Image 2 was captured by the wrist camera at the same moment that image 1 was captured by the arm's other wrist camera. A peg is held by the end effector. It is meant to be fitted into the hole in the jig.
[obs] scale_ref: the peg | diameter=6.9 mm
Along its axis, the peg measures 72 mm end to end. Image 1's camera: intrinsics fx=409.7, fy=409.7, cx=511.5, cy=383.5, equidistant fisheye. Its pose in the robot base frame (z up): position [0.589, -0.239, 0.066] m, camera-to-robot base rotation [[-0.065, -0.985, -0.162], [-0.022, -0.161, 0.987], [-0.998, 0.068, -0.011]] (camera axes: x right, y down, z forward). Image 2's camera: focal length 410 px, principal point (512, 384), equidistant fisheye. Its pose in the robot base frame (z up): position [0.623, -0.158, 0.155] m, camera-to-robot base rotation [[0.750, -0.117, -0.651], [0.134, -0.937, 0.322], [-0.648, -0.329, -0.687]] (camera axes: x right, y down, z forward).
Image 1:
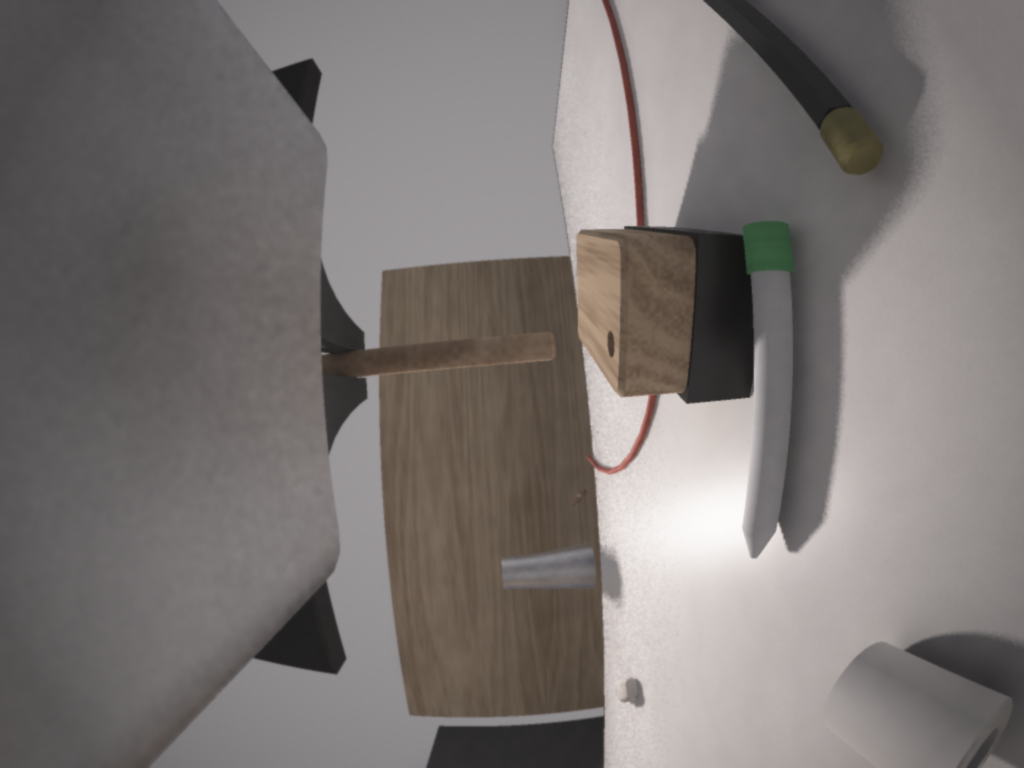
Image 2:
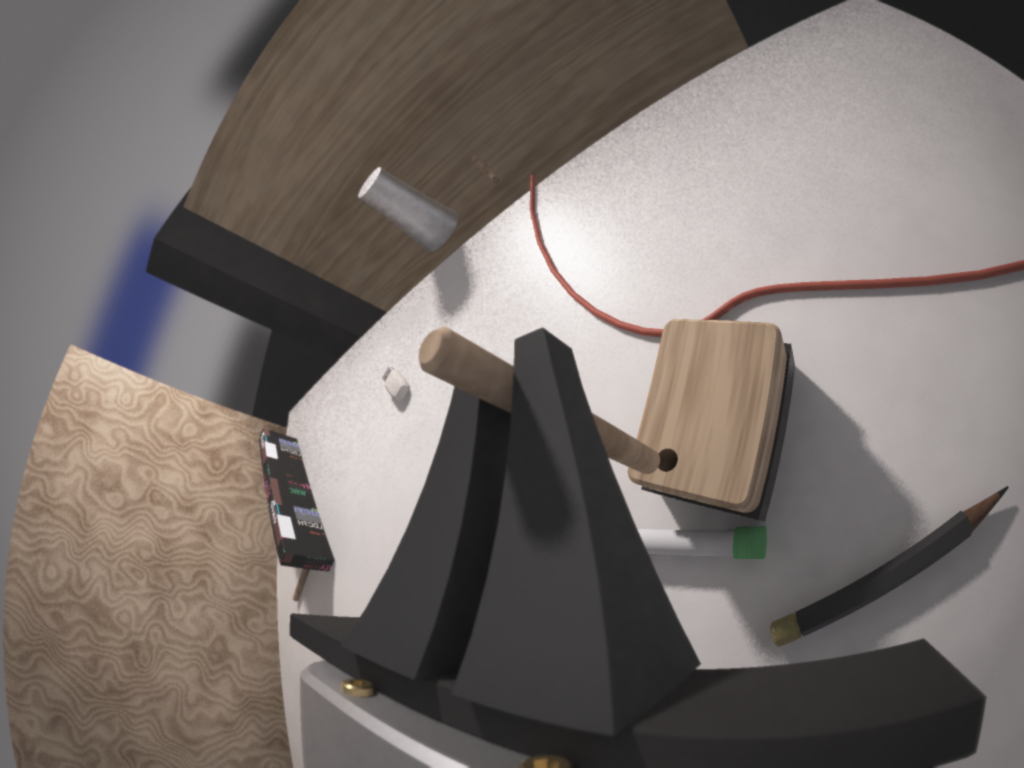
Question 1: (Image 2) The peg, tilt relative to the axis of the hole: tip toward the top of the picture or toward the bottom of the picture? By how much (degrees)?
Down, 1°
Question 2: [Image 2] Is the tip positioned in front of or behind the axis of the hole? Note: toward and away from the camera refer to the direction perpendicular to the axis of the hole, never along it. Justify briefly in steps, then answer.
Image 2: tip at (649, 462), hole at (666, 460)
Image 1: tip at (554, 345), hole at (610, 343)
Let g be the gap along the axis, d the offset away from image 2's camera, and s the offset downward in image 2
s ≈ 2.7 mm
In image 2 it looks 3.9 mm out along the axis: 0.38 g + 0.92 d - 0.03 s = 3.9
In image 1 it looks 13.9 mm out along the axis: 0.97 g + 0.13 d - 0.22 s = 13.9
Solving: g = 15.2 mm, d = -2.0 mm
=> In front
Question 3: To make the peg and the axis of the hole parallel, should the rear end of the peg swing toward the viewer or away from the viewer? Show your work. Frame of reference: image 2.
Tip at (649, 462)
50 mm back along its center line: (531, 400)
If it were straight, that would be at (535, 409)
The difference has a component of 7.0 px away from the viewer
At about 4.35 px/mm, that's 7.0 / 4.35 = 1.6 mm
Its rear end leans asin(1.6 / 50) = 2° that way, so its tip points toward the viewer
=> Toward
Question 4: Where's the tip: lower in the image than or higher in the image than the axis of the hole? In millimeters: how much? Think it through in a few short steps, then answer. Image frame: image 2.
Tip at (649, 462), hole at (666, 460)
Gap along the axis ≈ 15.2 mm
Pushed straight in, it lands at (668, 470)
Its miss has a component of 9.0 px toward the bottom of the picture
Scale that way ≈ 3.37 px/mm
Offset = 9.0 / 3.37 = 2.7 mm
=> Lower, 2.7 mm
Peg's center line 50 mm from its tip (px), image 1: (360, 363)
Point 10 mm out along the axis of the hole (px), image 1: (573, 346)
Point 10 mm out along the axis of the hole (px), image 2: (654, 453)
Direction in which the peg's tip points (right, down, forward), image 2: [0.66, 0.36, 0.66]
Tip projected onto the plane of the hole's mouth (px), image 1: (614, 342)
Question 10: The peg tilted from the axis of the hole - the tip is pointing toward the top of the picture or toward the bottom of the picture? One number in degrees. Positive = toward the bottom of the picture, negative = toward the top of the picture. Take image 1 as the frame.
-1
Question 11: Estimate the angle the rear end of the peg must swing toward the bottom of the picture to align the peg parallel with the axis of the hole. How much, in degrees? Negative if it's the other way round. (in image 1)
-1
